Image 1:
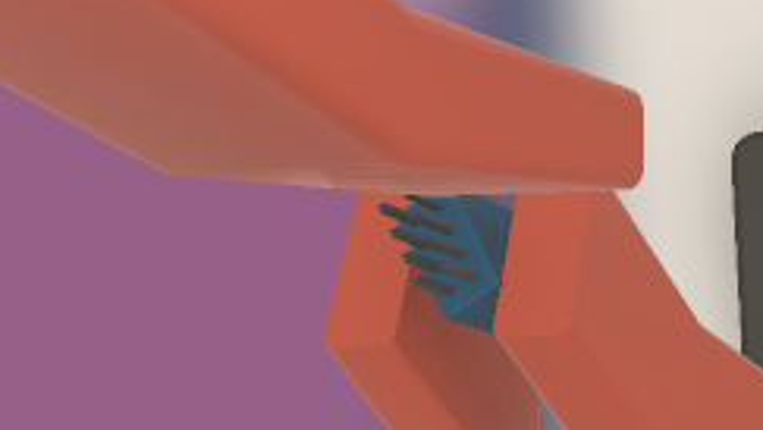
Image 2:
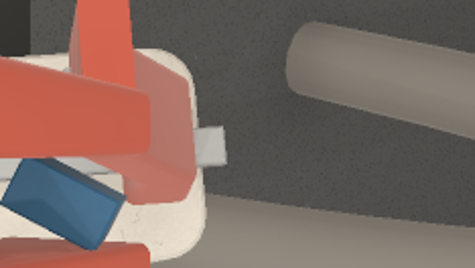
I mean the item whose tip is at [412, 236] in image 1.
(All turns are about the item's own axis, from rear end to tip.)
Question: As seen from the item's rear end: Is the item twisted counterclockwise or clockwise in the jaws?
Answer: Clockwise
